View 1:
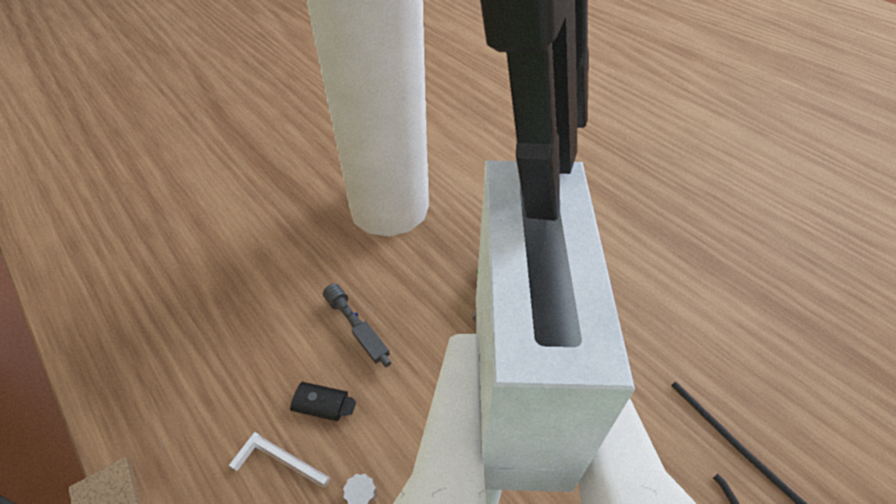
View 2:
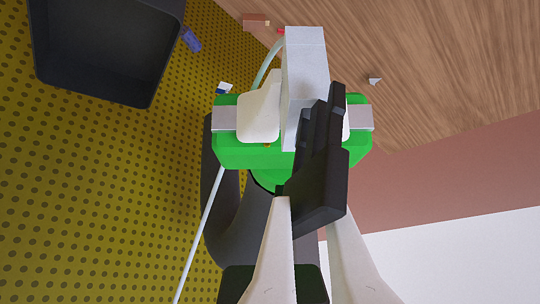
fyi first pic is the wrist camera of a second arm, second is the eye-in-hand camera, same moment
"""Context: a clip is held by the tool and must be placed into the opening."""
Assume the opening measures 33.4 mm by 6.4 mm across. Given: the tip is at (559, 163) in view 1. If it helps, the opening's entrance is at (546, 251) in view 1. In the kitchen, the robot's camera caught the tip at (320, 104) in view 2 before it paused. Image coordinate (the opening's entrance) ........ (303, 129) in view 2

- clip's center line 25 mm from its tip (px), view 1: (552, 23)
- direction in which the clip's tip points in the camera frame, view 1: [0.19, 0.68, 0.70]
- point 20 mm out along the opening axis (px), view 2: (307, 168)
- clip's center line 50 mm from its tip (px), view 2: (306, 223)
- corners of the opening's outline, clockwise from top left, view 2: (301, 107), (316, 107), (305, 146), (293, 146)
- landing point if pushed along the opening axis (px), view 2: (320, 102)
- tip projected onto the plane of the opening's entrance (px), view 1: (558, 168)
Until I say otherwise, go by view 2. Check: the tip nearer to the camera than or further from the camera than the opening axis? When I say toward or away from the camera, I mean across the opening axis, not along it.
nearer
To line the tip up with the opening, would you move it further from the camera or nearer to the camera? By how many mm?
further, 18.8 mm
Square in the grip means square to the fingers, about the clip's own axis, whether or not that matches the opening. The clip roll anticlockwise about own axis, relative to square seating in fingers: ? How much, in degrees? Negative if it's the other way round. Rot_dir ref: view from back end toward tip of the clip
-20
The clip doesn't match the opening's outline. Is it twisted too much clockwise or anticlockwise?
clockwise
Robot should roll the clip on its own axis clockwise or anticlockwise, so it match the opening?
anticlockwise
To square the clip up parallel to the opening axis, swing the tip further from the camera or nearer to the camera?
nearer
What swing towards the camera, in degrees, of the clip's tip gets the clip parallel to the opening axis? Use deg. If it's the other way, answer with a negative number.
5
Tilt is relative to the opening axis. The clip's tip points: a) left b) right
b
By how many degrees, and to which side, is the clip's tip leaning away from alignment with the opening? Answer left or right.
10 degrees, right
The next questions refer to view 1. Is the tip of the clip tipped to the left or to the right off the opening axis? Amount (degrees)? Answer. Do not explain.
right, 12°
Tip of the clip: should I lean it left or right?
Left.
